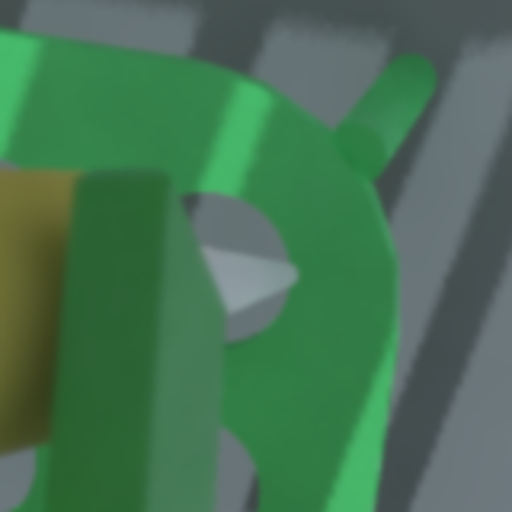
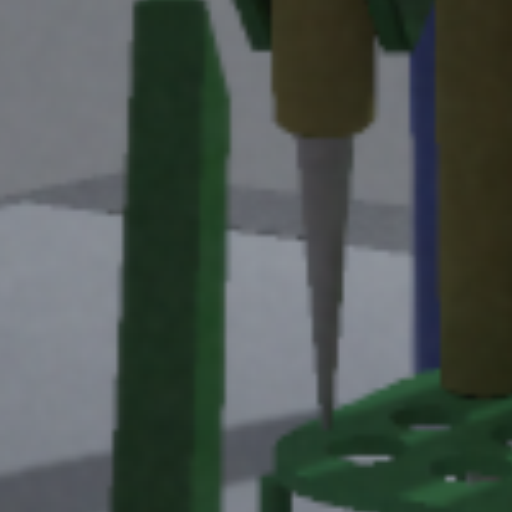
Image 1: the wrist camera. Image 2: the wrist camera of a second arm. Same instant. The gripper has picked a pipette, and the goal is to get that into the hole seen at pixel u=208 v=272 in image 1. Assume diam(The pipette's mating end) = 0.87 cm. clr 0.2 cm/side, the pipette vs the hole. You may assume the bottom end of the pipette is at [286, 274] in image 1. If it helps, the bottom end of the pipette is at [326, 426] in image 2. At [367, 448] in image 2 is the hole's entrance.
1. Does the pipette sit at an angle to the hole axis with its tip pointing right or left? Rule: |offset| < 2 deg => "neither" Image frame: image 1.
Right
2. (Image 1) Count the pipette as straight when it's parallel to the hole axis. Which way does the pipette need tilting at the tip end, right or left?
Left
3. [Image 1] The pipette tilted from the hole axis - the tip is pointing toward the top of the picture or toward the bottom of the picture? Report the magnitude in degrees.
Down, 10 deg
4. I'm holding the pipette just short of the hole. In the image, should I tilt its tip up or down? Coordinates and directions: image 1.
Up
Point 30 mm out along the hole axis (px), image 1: [127, 366]
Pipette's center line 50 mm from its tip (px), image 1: [65, 302]
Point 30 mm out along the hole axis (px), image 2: [363, 250]
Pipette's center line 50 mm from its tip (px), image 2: [324, 111]
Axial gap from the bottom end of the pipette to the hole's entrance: 2.8 mm
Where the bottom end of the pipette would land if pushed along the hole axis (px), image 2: [326, 444]
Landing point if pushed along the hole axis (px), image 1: [291, 267]
